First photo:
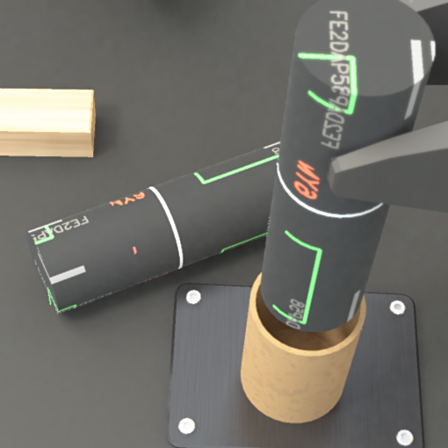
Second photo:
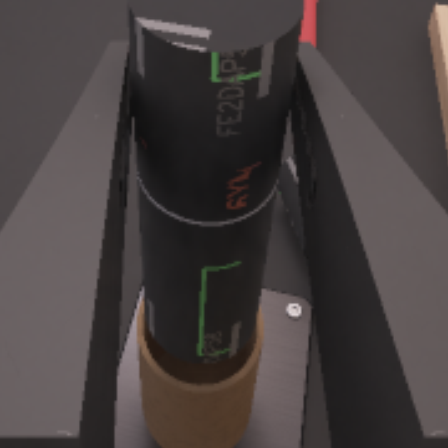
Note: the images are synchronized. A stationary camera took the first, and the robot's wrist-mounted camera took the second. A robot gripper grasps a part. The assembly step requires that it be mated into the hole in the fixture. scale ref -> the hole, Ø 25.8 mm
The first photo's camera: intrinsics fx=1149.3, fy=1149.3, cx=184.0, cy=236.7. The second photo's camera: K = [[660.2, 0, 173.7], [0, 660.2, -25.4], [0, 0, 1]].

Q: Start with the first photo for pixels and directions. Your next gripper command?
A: It's lined up and straight, so slide it straight in.
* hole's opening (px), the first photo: (307, 303)
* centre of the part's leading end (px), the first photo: (311, 286)
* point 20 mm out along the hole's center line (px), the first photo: (317, 261)
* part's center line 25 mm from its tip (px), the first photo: (324, 229)
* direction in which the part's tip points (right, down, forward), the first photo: [-0.02, 0.54, 0.84]
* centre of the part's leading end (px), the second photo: (200, 303)
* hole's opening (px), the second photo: (200, 322)
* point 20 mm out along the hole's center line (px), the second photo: (202, 274)
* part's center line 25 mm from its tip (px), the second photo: (204, 238)
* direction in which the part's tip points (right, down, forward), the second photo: [0.00, 0.80, 0.60]
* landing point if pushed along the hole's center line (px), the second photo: (200, 322)
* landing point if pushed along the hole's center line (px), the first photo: (307, 303)
